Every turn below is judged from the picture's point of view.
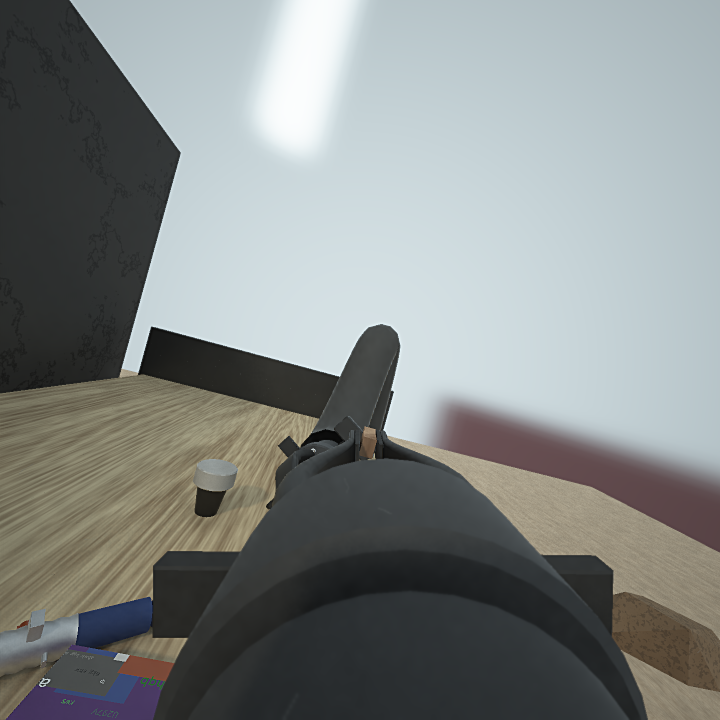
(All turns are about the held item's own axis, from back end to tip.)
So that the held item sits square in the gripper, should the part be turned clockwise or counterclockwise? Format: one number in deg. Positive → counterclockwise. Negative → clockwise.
15
